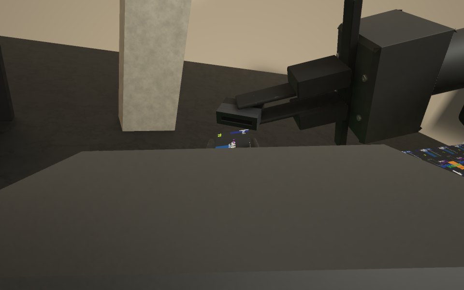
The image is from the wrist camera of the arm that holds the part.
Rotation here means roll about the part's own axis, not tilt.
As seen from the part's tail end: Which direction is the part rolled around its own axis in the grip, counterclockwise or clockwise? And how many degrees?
counterclockwise, 8°
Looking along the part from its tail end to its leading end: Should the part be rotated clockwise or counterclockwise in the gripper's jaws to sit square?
clockwise
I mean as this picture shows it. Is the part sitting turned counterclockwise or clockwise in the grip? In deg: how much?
counterclockwise, 8°
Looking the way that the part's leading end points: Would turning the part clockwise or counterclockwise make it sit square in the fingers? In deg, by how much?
clockwise, 8°
